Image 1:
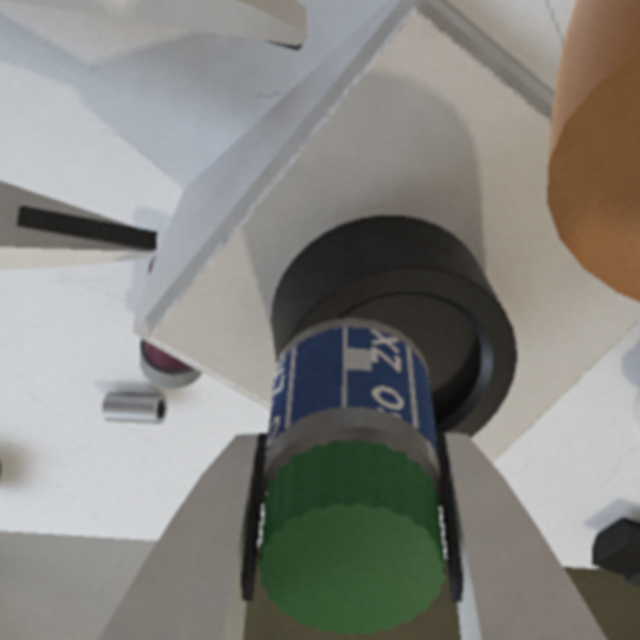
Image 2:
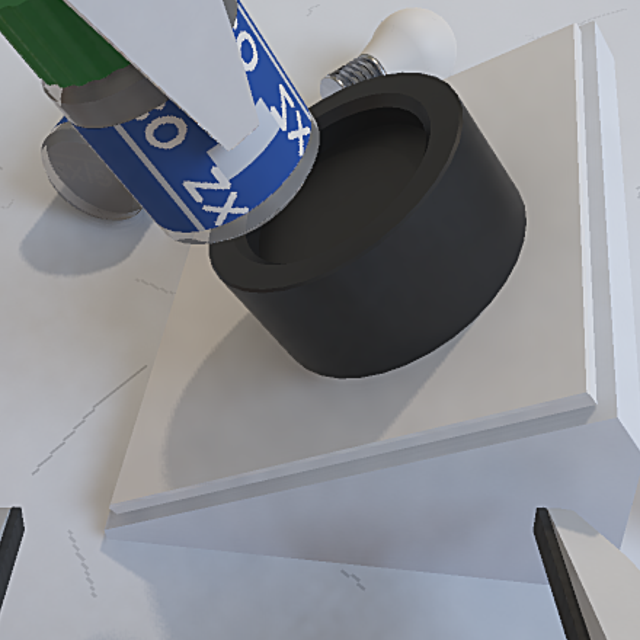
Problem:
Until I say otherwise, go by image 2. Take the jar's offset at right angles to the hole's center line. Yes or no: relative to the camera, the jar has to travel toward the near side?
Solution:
No
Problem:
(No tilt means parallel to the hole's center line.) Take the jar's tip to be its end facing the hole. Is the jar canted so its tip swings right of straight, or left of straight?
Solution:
Left
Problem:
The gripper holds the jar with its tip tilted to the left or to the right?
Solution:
The tip is tilted to the left.
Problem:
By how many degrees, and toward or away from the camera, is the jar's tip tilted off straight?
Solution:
8 degrees, away from the camera.
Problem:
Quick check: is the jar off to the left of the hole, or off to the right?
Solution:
It's off to the left.
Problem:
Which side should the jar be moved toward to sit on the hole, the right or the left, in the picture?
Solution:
right
